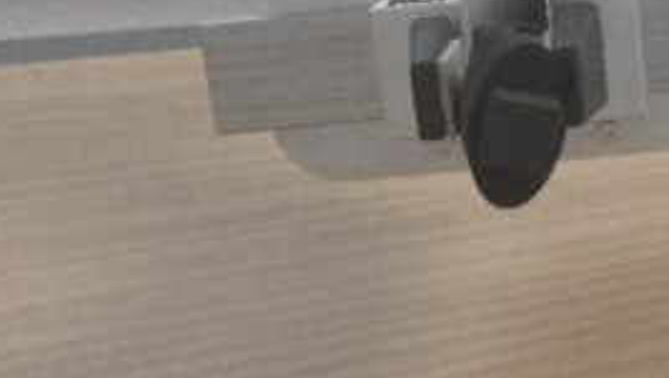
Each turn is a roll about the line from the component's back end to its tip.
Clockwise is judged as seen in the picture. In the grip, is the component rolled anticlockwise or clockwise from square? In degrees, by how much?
clockwise, 17.8 deg
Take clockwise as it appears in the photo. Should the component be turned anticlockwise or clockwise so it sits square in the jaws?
anticlockwise
